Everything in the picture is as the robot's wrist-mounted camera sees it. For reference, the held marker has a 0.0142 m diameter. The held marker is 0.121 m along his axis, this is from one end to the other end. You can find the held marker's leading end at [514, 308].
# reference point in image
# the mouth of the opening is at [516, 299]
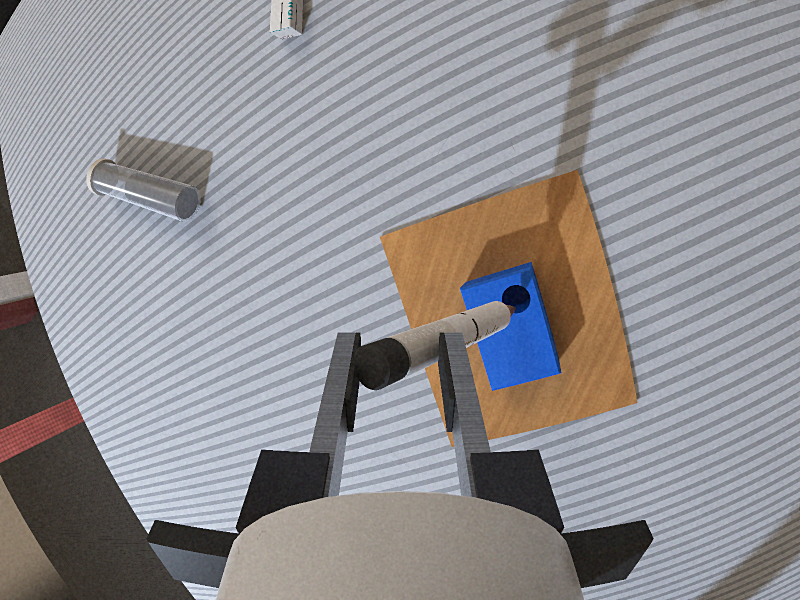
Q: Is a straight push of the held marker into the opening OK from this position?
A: No. Tilt the held marker's rear end 18.5° to the right, pivoting on its leading end. Move the held marker 3.6 mm toward the top of the picture. Then push it straight in.
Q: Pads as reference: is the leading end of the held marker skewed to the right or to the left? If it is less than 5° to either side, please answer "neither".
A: Right
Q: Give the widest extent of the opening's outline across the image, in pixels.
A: 29
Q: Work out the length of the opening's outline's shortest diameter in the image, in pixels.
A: 28
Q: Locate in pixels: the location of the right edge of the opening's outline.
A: [530, 300]
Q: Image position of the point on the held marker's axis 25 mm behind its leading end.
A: [496, 315]
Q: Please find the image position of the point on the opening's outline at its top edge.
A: [516, 284]
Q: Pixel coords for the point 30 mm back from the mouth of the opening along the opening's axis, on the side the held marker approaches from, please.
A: [514, 311]
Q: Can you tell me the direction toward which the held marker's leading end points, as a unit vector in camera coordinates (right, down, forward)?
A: [0.58, -0.13, 0.81]
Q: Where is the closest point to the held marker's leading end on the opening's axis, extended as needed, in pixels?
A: [515, 301]
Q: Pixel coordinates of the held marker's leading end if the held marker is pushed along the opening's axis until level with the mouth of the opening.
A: [515, 305]
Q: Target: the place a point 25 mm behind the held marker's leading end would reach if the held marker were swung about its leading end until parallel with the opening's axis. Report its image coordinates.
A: [512, 319]
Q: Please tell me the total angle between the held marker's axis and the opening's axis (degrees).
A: 18.6
